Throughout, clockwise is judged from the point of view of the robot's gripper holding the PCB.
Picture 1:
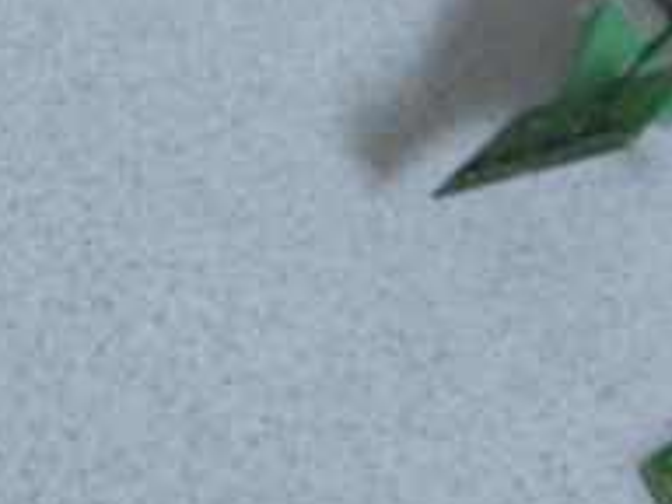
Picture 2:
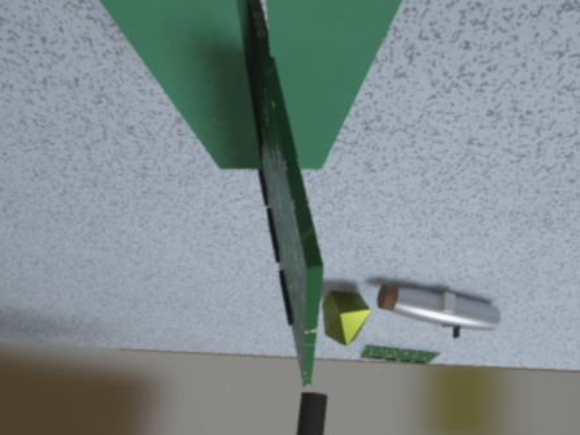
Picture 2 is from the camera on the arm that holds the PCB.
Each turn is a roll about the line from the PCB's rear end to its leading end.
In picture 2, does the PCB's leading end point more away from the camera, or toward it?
Away
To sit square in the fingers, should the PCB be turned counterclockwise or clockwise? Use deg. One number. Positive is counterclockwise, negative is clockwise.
-11
